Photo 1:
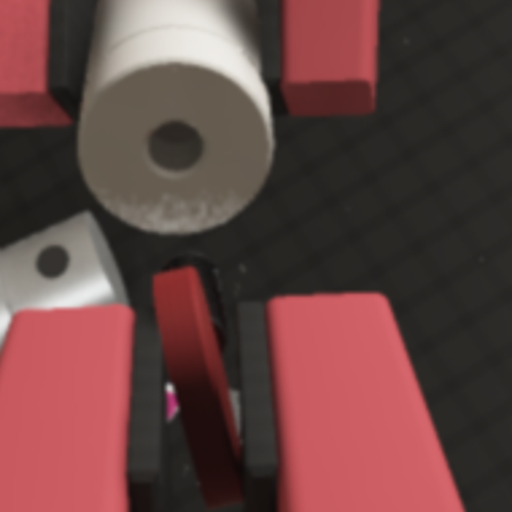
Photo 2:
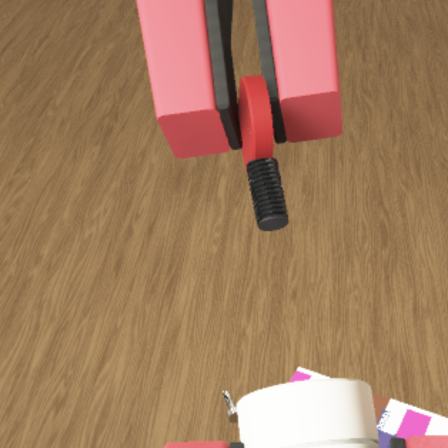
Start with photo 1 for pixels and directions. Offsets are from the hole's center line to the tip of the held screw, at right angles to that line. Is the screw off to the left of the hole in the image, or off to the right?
It's off to the right.
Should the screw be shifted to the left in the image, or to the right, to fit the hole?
It should be shifted to the left.
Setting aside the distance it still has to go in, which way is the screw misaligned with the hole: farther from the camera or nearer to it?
Nearer
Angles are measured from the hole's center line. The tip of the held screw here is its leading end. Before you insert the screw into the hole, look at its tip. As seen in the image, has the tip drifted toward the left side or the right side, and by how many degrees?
The left side, 3 degrees
